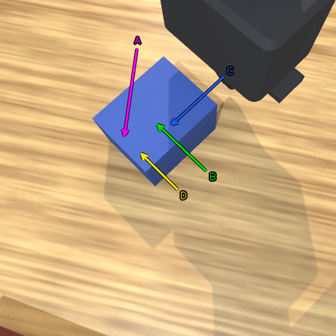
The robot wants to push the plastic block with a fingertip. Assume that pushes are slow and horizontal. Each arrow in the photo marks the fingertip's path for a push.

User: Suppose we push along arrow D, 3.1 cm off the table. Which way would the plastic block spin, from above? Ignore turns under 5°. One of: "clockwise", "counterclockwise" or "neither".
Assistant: clockwise
